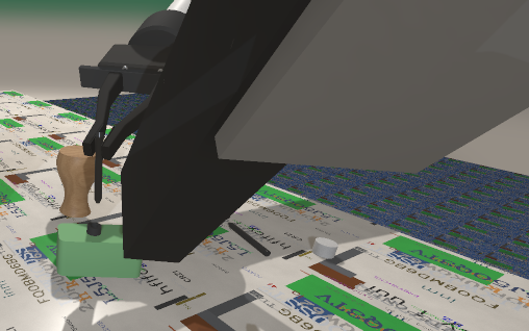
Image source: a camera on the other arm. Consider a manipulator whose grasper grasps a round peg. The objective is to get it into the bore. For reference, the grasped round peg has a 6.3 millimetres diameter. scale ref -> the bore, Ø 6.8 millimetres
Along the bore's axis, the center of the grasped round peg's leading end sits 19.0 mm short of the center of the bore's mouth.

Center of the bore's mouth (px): (94,225)
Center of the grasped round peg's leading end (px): (97,203)
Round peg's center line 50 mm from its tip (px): (99,142)
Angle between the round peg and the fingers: 49°
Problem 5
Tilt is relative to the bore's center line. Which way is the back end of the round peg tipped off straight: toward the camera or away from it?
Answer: The back end is tipped away from the camera.
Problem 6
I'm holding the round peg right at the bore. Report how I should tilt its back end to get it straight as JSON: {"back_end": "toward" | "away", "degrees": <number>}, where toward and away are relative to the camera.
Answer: {"back_end": "toward", "degrees": 20}
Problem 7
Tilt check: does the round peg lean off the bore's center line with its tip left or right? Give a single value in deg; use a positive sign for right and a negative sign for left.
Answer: 4
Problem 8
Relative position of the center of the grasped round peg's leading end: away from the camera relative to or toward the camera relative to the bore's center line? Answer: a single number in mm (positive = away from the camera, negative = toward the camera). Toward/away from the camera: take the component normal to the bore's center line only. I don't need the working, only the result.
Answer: 3
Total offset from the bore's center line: 3 mm
